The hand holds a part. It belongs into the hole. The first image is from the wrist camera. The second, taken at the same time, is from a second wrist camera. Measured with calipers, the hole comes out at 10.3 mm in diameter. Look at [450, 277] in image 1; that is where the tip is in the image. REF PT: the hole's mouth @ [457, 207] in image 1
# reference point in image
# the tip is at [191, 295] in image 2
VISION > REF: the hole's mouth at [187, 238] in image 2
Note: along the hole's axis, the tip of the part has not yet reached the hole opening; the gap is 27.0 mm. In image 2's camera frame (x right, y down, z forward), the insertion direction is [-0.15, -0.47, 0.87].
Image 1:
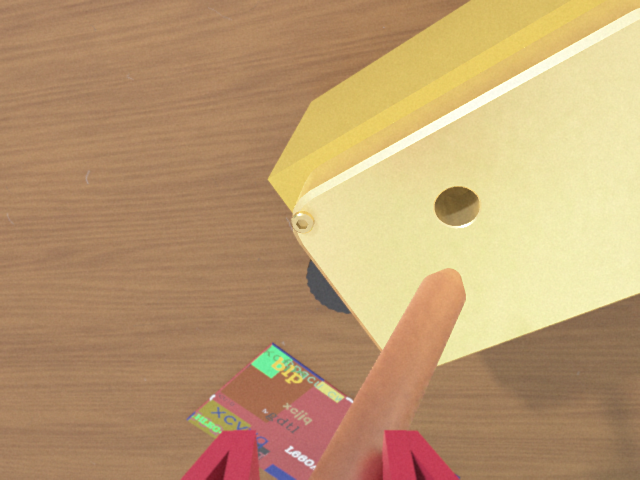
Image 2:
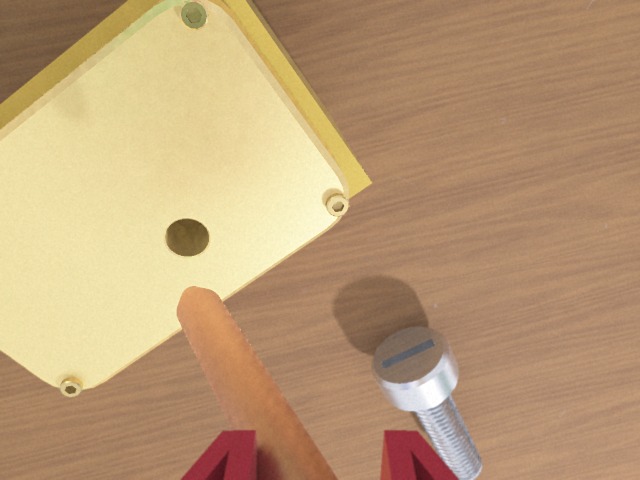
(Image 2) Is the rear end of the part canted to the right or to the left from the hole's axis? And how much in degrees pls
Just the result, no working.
right, 17°
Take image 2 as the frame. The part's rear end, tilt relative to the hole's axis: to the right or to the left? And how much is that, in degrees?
right, 17°
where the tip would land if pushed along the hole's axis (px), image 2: [197, 232]
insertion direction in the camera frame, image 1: [0.15, -0.51, 0.85]
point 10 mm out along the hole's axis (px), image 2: [184, 259]
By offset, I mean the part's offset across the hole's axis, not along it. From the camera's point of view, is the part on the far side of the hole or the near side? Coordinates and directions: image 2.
The near side
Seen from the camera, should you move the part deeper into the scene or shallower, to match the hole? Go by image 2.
Deeper
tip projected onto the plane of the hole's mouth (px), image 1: [445, 212]
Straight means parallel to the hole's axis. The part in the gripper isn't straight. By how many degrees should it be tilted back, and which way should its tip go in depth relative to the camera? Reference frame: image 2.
6°, tip toward the camera
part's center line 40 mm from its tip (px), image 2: [269, 431]
